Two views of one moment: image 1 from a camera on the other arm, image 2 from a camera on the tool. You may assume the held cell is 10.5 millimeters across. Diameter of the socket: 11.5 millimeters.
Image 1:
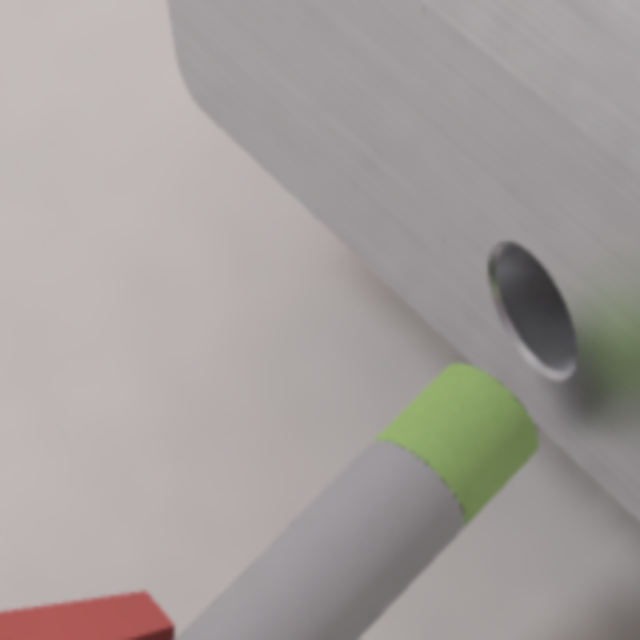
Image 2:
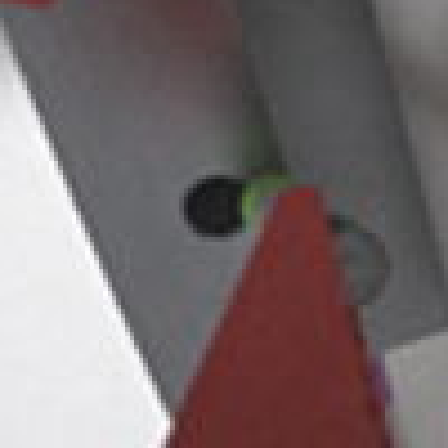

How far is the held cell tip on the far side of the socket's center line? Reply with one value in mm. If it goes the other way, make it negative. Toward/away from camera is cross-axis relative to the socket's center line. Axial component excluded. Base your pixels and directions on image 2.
0

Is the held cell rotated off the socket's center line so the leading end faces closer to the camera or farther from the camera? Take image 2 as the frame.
Farther
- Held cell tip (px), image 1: (492, 408)
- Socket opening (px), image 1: (531, 311)
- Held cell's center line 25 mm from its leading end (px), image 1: (296, 609)
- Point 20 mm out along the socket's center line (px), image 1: (326, 412)
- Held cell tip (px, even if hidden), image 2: (273, 204)
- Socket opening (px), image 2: (218, 208)
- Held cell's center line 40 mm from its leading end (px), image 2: (340, 262)
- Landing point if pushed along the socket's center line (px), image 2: (270, 193)
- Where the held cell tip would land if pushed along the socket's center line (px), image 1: (531, 388)

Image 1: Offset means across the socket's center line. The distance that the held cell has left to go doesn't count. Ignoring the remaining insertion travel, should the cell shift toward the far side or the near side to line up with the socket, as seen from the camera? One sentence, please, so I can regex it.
It should shift toward the near side.

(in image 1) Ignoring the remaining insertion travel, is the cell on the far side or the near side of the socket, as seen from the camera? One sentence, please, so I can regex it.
It is on the far side.
